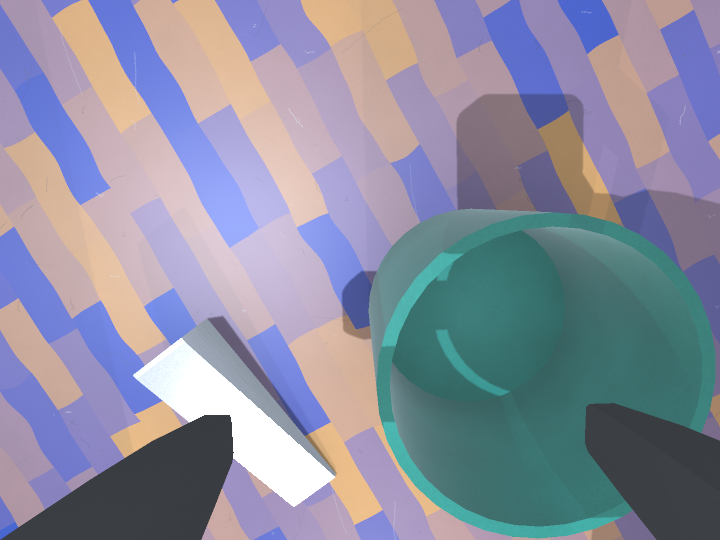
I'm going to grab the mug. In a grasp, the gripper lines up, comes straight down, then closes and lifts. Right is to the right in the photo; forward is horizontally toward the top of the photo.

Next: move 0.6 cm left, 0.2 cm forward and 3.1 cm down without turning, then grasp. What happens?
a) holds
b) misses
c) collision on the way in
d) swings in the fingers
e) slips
a

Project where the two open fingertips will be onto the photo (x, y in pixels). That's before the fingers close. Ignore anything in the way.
[239, 378] and [514, 370]

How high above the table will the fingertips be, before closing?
7.4 cm

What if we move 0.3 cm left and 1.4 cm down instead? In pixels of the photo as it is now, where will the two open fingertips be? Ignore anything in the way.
[234, 408] and [546, 399]

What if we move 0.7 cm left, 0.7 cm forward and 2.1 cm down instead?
[226, 372] and [522, 363]

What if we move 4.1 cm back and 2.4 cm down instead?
[260, 529] and [535, 520]

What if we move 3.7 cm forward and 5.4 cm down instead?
[271, 247] and [514, 240]

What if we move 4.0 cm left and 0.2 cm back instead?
[51, 445] and [404, 435]

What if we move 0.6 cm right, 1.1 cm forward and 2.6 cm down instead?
[278, 352] and [566, 344]
